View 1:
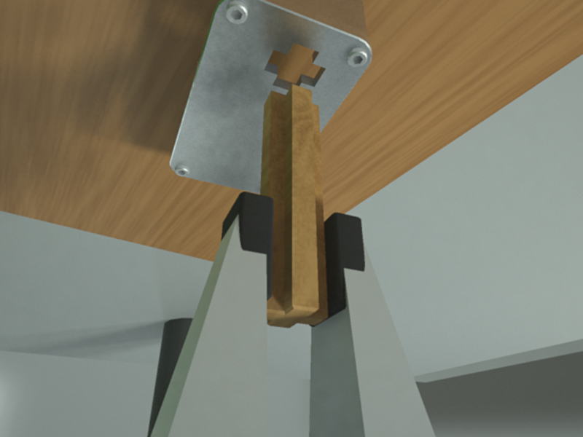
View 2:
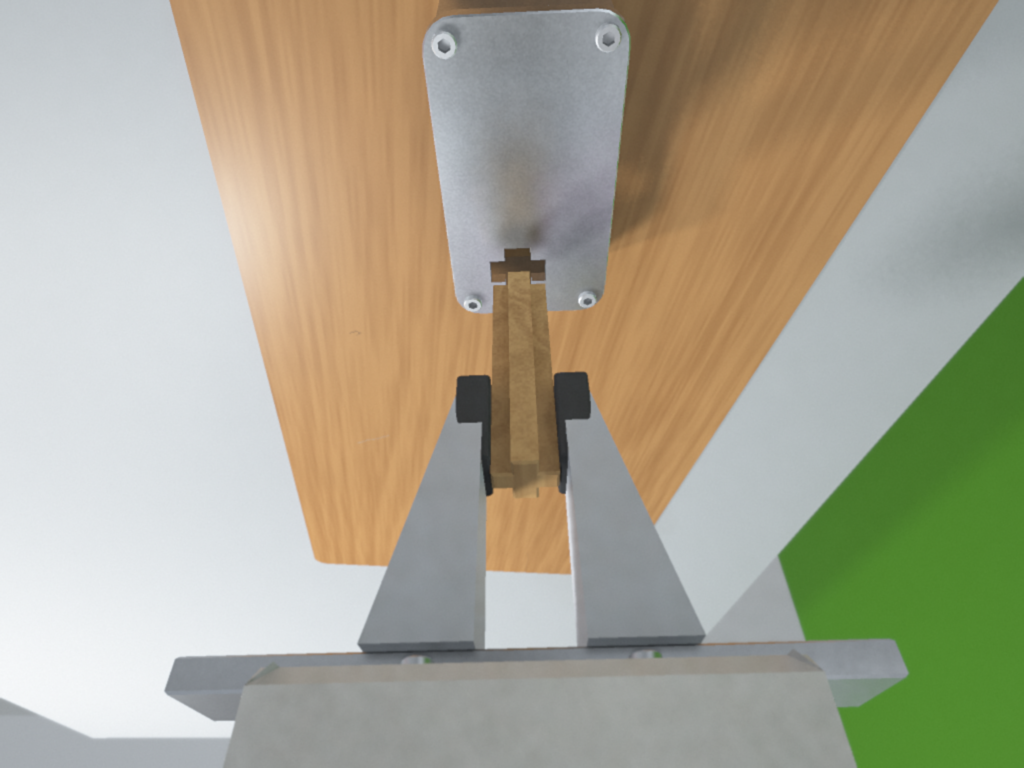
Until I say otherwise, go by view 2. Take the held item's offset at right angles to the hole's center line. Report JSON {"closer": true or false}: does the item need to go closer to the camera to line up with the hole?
{"closer": false}
